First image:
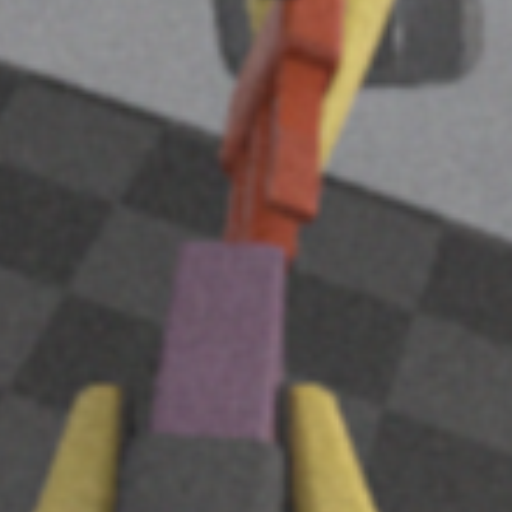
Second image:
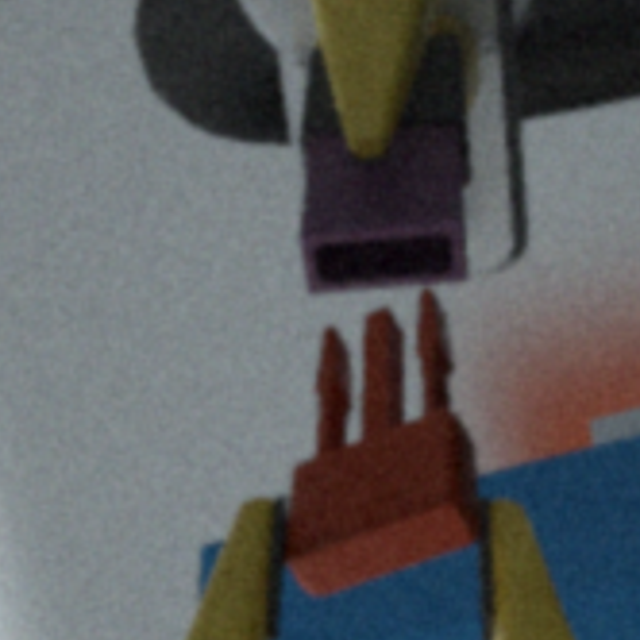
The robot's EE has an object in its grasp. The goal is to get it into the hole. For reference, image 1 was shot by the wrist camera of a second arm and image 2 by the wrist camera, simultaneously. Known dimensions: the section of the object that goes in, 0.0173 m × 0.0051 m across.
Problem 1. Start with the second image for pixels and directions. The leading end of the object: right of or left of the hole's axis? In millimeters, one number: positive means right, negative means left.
0.2
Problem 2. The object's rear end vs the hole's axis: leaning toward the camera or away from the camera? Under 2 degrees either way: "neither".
neither
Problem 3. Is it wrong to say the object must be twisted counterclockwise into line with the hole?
Yes
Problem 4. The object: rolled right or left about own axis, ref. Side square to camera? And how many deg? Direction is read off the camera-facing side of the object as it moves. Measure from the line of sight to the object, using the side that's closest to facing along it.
left, 27 degrees
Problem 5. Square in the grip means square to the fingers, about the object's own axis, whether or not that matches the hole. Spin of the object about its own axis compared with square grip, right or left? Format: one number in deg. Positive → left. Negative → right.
27
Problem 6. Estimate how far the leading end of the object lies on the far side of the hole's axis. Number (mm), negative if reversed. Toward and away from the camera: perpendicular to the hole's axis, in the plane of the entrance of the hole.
2.6
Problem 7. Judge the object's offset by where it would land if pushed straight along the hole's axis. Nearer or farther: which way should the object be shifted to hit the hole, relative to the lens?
Nearer
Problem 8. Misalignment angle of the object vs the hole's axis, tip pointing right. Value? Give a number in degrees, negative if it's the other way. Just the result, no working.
0
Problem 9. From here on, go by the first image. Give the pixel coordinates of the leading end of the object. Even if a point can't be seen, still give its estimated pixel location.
[264, 263]
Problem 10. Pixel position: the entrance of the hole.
[231, 333]
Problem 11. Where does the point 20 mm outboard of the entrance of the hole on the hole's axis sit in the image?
[245, 215]
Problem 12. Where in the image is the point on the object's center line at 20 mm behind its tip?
[276, 156]
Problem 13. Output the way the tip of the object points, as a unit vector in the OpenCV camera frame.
[-0.09, 0.68, -0.73]
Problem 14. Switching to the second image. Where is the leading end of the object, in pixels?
[384, 322]
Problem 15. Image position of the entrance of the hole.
[384, 259]
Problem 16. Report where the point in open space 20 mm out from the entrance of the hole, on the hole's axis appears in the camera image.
[383, 343]
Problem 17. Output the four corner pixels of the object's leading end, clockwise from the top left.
[322, 329], [431, 285], [447, 315], [340, 358]
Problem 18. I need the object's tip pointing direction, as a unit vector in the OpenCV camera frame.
[-0.01, -0.70, 0.72]
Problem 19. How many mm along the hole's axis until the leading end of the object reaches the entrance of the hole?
11.5 mm
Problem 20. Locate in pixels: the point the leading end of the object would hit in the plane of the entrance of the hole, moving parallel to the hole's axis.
[385, 275]
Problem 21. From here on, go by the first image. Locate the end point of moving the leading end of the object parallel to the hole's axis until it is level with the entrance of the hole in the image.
[257, 333]
